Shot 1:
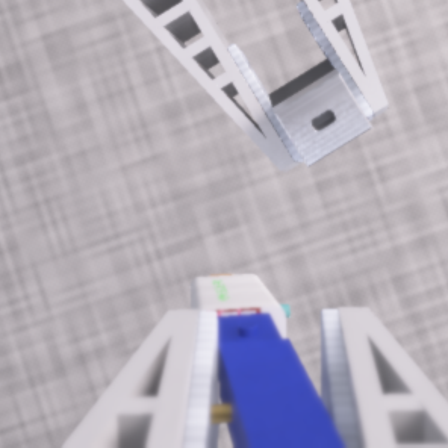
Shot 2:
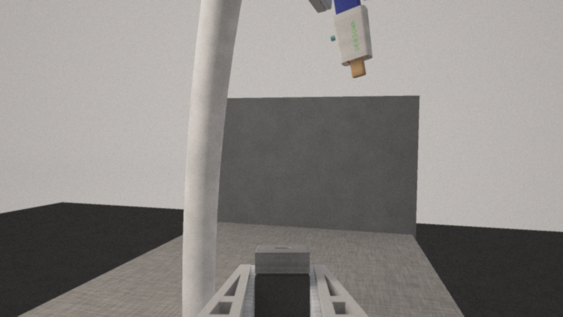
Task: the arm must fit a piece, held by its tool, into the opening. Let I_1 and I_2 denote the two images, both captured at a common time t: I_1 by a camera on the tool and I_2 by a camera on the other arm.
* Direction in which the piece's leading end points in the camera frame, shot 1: [-0.14, 0.00, 0.99]
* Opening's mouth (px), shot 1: (323, 120)
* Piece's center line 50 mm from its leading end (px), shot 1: (279, 433)
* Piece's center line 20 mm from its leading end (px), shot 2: (349, 17)
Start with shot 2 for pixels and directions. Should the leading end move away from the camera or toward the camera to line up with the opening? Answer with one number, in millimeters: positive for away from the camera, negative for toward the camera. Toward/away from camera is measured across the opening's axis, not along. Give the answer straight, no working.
-3
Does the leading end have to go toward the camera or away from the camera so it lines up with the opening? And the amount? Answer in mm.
Toward, 3 mm
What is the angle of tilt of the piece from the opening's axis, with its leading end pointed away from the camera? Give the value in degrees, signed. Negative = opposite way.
1
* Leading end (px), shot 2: (359, 76)
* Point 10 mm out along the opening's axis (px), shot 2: (282, 214)
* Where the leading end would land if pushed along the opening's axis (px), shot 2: (363, 247)
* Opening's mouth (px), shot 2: (282, 247)
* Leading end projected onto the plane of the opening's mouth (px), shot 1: (220, 186)
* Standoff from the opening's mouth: 54 mm
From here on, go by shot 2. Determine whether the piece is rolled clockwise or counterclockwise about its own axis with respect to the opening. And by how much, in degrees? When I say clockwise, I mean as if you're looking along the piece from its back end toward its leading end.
Clockwise, 31°
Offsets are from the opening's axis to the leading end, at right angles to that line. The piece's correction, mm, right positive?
-24 mm
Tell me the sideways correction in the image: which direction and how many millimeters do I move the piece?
Left, 24 mm
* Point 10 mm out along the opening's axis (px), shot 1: (329, 130)
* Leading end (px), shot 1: (221, 281)
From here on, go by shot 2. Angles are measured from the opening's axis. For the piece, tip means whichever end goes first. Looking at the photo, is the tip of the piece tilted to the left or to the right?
To the right.
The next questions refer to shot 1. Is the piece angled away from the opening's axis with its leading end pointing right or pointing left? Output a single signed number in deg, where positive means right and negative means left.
-6
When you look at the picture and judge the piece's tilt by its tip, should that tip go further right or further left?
The tip should go further right.
